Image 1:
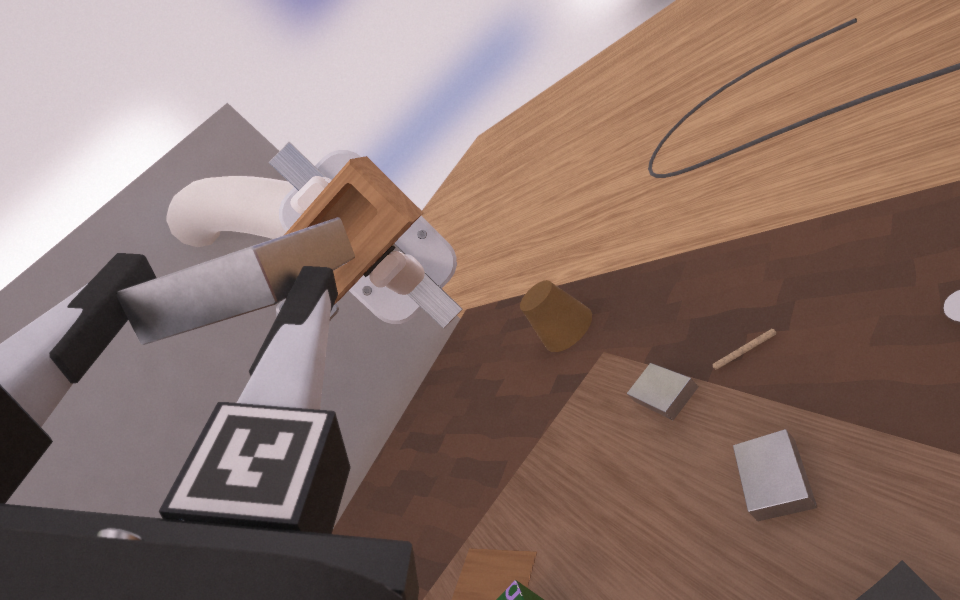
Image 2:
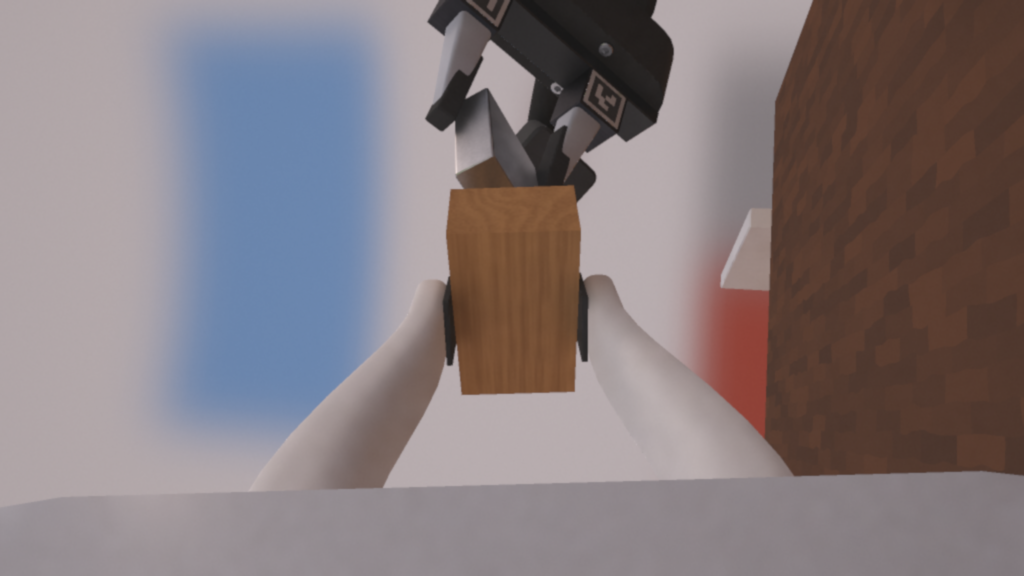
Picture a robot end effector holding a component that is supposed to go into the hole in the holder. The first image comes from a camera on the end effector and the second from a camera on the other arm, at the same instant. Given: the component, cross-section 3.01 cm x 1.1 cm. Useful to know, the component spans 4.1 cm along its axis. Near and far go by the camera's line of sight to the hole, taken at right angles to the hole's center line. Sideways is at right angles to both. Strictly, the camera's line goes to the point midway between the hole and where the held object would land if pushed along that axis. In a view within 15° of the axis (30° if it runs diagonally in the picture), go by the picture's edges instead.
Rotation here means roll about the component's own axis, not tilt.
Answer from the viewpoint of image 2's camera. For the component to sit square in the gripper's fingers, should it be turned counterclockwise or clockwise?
counterclockwise

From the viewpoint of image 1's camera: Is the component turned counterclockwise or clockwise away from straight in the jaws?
counterclockwise

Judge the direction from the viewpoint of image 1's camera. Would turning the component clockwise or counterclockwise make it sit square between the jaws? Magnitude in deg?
clockwise, 21.4 degrees

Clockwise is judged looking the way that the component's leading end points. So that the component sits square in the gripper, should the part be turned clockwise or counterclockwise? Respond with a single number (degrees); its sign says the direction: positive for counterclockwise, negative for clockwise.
-21.4
